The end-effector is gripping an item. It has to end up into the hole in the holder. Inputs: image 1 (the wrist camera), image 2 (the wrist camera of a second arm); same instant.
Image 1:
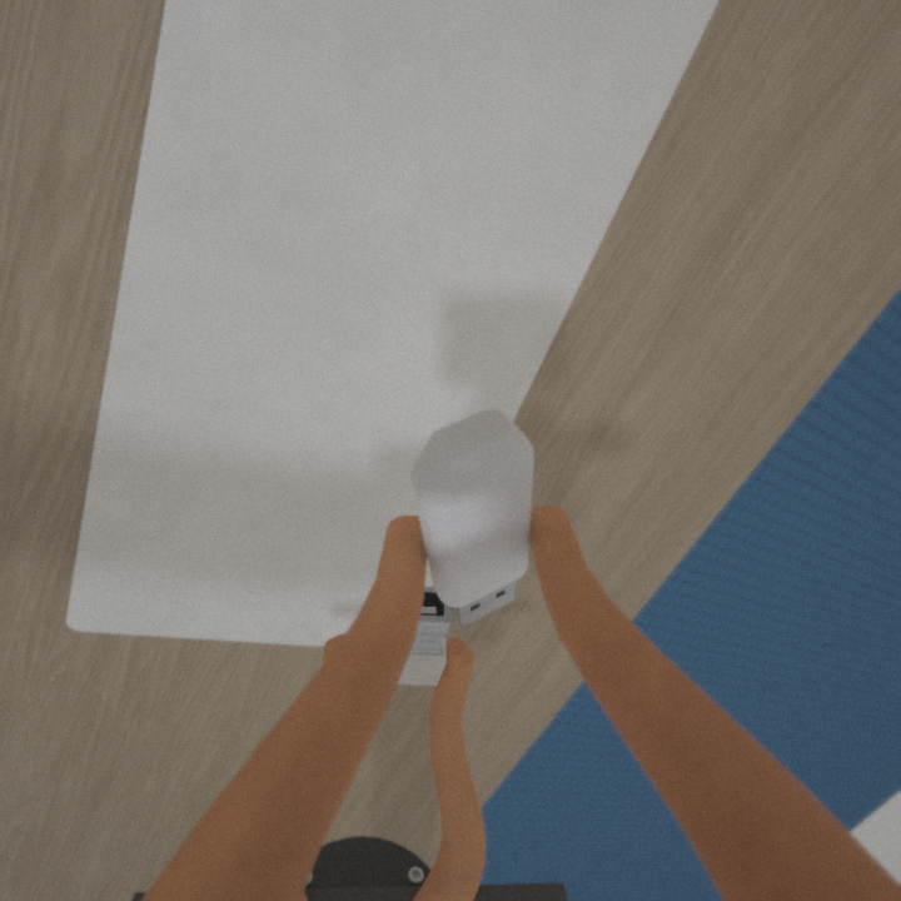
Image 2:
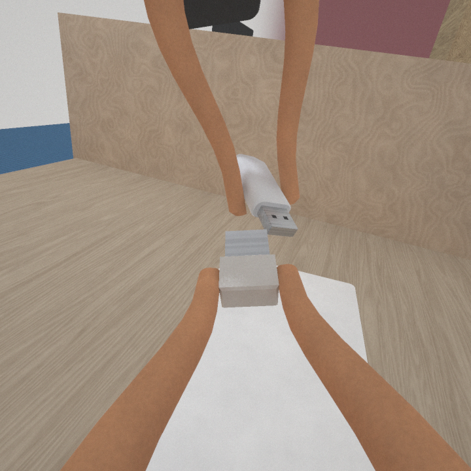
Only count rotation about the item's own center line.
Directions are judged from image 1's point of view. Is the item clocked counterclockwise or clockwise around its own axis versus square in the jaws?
counterclockwise

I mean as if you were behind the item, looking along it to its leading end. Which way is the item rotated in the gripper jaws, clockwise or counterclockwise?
counterclockwise
